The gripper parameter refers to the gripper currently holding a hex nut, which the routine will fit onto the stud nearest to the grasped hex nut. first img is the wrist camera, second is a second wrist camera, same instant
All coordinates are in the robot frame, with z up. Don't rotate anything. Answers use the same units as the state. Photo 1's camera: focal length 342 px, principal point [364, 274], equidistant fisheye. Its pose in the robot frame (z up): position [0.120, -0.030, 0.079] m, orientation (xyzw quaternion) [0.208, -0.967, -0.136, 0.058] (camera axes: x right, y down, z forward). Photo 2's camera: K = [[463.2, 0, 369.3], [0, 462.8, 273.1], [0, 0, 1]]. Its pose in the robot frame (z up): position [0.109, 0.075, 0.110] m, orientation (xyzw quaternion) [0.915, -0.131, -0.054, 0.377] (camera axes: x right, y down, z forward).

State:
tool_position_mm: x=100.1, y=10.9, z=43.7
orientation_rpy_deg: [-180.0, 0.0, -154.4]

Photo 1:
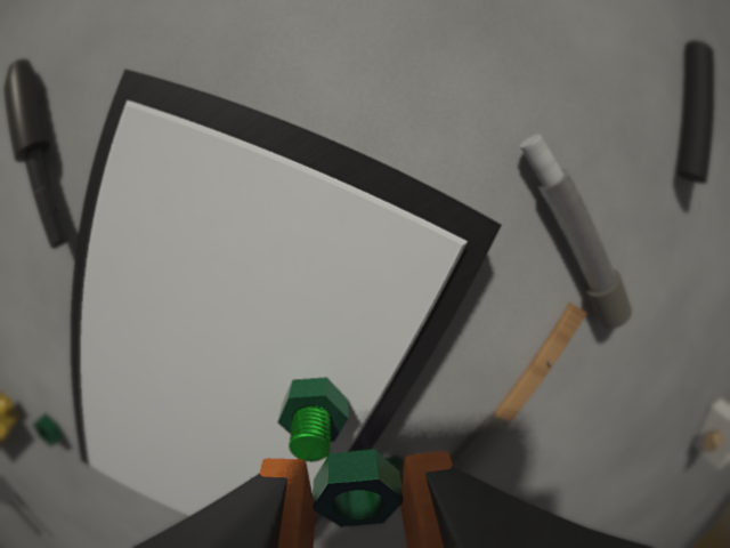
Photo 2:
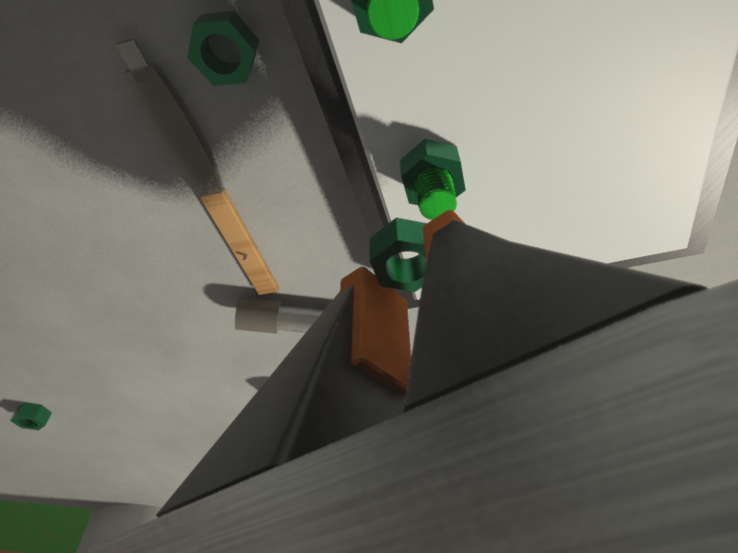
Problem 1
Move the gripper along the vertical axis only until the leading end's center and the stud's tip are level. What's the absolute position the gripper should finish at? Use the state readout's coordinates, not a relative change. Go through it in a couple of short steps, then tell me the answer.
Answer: Now at x=100.1, y=10.9, z=43.7
Move by x=0.0, y=0.0, z=-5.9
x: 100.1 + 0.0 = 100.1
y: 10.9 + 0.0 = 10.9
z: 43.7 - 5.9 = 37.8
Final answer: x=100.1, y=10.9, z=37.8

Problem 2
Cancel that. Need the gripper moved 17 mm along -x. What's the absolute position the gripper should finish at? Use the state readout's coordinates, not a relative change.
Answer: x=83.1, y=10.9, z=43.7
